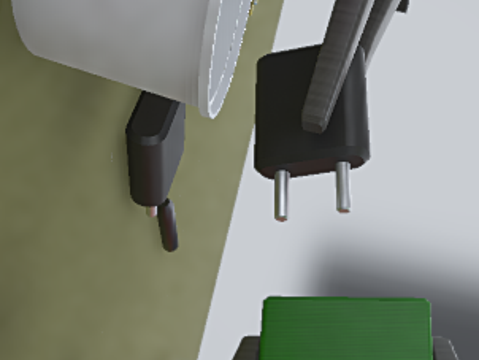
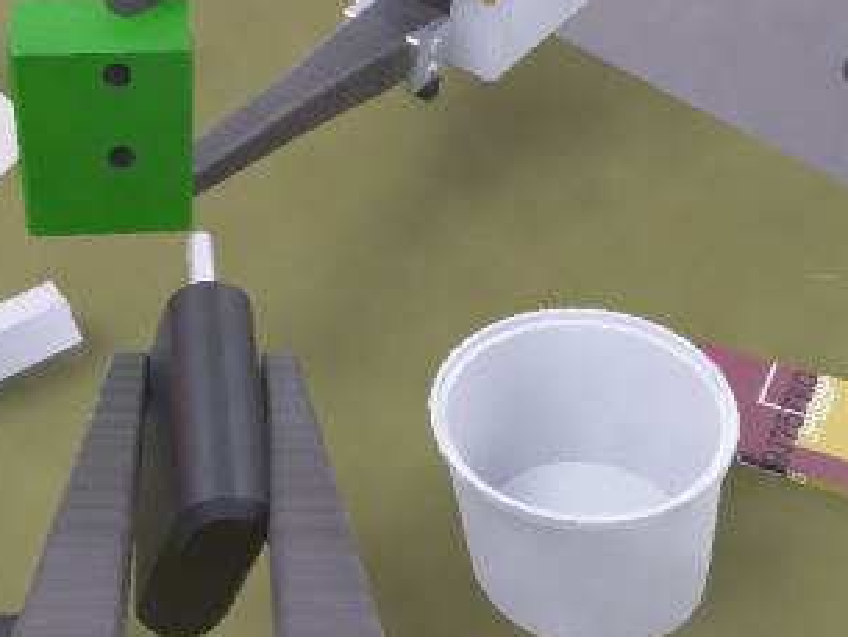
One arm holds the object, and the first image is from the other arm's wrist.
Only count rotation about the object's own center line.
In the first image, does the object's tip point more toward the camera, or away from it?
toward
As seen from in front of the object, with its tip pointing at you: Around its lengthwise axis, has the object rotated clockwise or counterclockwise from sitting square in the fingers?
counterclockwise
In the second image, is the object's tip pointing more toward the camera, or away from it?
away
